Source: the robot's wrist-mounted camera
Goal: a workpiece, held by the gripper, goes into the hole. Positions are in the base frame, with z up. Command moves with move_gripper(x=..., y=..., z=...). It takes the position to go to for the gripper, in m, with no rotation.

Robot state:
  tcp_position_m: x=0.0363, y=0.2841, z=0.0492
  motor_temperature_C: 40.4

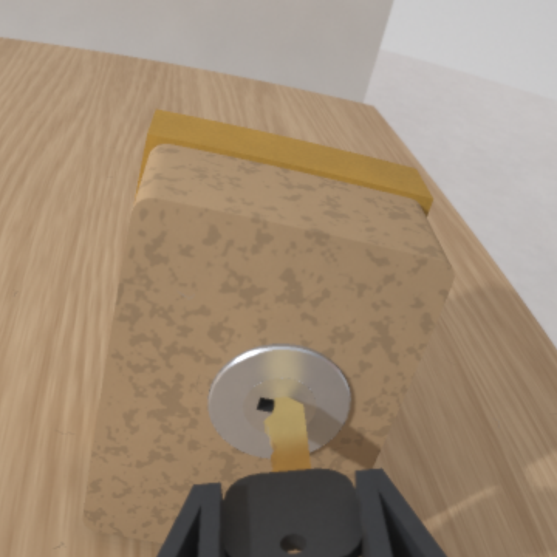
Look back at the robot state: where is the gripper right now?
x=0.0363, y=0.2841, z=0.0492
